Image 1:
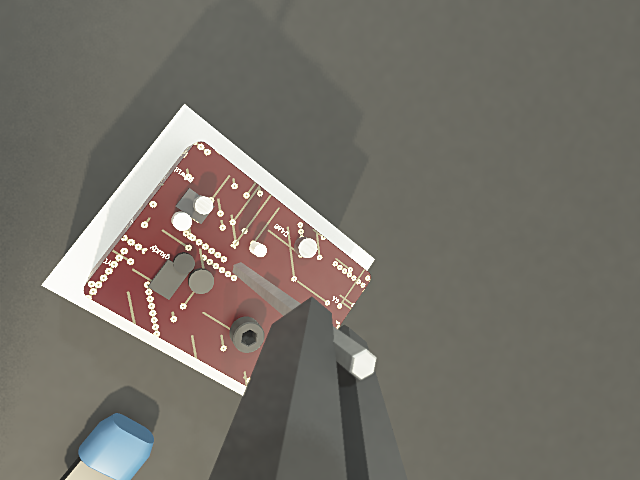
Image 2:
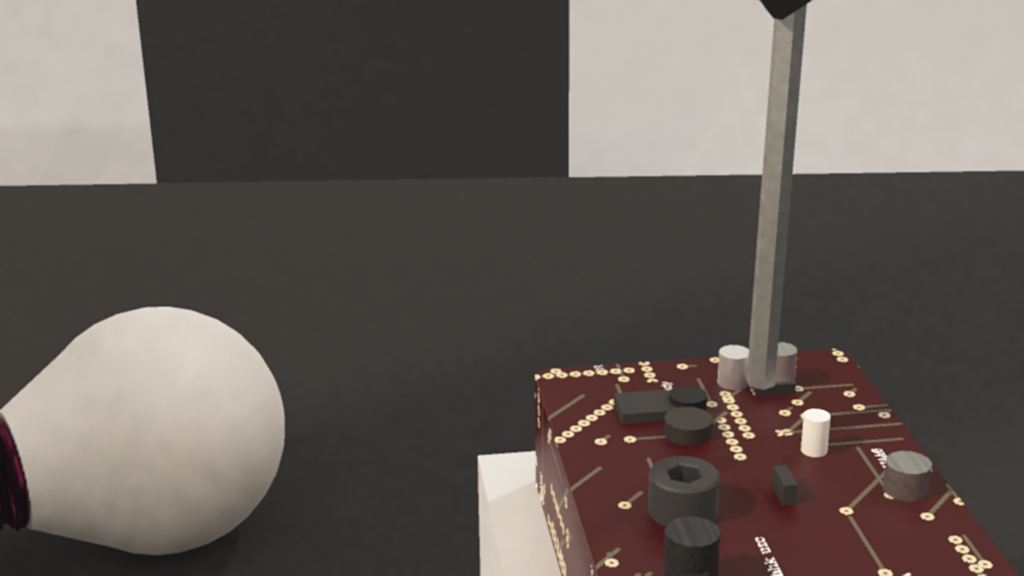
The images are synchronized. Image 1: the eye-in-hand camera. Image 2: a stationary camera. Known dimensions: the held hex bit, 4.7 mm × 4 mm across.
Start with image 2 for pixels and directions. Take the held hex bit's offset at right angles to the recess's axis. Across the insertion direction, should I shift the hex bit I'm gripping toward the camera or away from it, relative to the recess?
I should shift it toward the camera.

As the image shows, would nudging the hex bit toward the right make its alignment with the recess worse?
Yes
